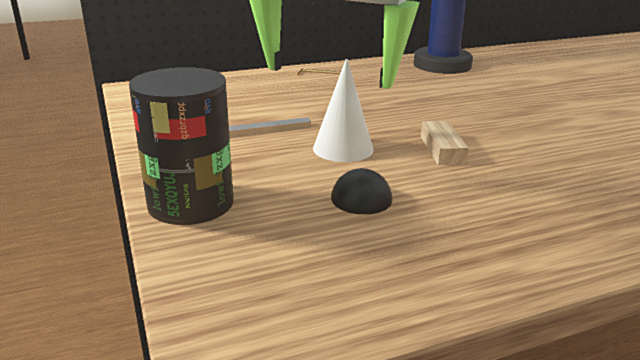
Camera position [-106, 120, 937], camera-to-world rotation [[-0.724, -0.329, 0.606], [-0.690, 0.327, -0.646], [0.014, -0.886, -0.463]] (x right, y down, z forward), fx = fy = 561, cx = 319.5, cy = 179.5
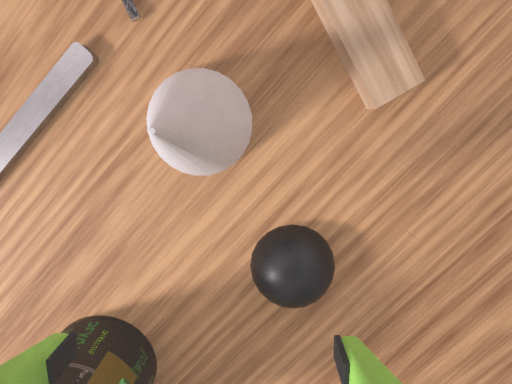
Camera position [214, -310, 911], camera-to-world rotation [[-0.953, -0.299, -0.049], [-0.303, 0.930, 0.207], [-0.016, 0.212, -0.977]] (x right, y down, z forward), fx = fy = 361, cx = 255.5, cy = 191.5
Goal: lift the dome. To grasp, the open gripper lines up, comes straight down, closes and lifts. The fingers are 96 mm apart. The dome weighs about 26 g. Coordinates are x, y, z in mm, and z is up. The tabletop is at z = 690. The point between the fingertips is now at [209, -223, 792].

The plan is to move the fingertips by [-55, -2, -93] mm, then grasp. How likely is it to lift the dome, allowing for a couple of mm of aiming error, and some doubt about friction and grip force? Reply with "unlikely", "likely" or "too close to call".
likely
